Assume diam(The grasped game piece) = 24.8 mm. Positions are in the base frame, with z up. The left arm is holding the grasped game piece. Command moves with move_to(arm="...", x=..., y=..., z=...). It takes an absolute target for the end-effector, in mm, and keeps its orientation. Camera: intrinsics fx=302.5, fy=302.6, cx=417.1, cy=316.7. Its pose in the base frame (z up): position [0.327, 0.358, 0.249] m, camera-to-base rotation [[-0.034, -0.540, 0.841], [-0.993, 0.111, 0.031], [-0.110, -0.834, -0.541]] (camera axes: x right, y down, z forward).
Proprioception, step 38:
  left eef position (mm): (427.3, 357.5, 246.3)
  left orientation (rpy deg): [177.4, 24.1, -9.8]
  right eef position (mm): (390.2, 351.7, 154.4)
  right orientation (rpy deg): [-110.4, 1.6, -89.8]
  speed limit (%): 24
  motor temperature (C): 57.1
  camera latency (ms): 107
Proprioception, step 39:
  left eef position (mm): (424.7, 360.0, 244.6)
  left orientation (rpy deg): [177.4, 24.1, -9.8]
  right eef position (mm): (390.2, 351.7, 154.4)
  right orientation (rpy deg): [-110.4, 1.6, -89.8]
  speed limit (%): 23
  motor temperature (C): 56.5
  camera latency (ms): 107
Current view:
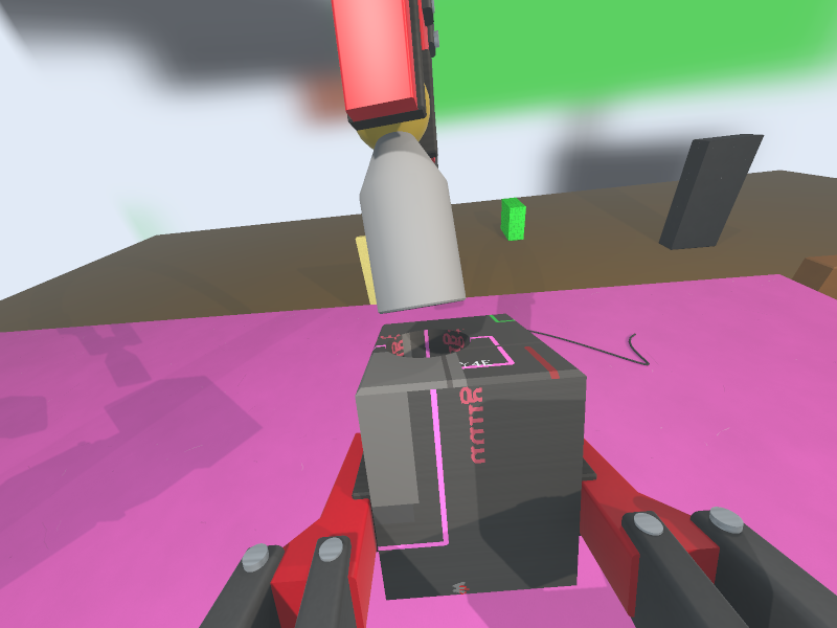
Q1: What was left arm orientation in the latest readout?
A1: [177.4, 24.1, -9.8]

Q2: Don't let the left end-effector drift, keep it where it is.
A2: move_to(arm="left", x=424.7, y=360.0, z=244.6)

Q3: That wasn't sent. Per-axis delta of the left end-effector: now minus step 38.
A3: (-2.6, 2.5, -1.7)

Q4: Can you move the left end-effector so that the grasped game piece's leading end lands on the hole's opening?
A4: move_to(arm="left", x=426.1, y=359.6, z=231.2)
